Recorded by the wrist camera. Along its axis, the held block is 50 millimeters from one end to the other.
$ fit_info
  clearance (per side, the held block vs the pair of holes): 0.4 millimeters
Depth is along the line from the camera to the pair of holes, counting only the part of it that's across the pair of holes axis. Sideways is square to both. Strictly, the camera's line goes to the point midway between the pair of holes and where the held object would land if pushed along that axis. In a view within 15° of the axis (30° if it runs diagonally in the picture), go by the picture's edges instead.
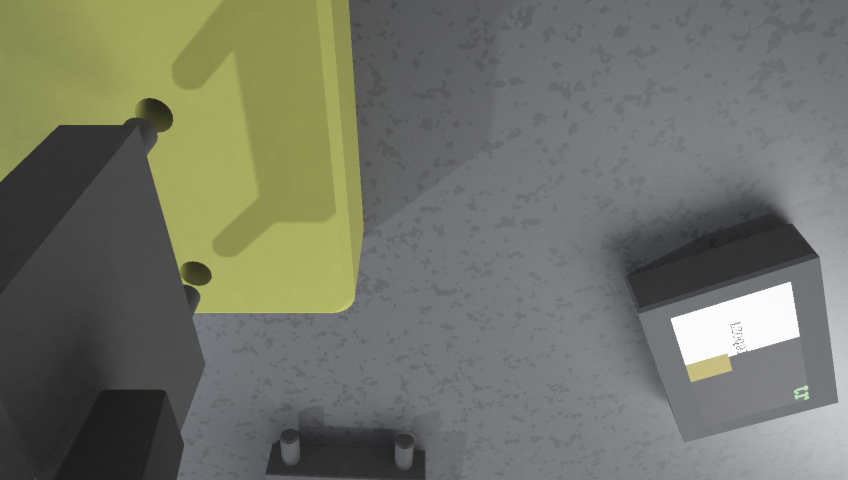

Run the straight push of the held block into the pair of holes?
Yes. It's lined up and straight, so slide it straight in.
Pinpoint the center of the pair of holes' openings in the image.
(176, 201)
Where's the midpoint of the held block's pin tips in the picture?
(166, 219)
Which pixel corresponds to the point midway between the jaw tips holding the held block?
(54, 419)
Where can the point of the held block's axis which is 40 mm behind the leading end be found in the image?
(50, 420)
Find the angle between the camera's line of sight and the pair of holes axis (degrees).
38°
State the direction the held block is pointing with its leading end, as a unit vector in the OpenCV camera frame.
[0.00, -0.58, 0.81]
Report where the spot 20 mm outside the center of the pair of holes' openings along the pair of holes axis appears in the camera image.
(133, 276)
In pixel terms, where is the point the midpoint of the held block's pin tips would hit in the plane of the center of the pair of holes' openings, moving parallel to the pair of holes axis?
(176, 201)
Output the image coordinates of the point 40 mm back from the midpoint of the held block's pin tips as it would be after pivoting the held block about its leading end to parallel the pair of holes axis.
(50, 420)
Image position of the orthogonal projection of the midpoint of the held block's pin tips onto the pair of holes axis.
(166, 219)
